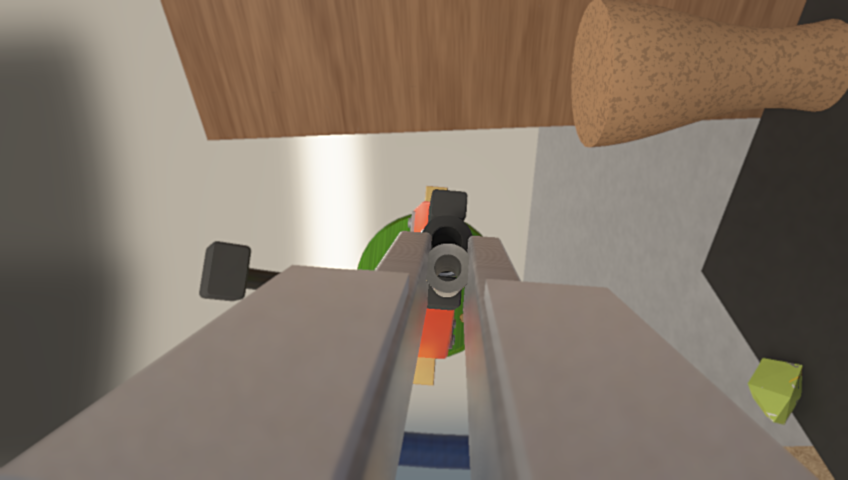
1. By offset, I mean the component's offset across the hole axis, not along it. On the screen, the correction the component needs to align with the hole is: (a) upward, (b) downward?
(a) upward
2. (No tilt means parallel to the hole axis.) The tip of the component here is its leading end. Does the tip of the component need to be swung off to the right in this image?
No.
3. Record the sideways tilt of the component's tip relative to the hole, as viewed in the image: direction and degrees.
Right, 4°
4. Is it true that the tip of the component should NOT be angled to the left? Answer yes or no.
no
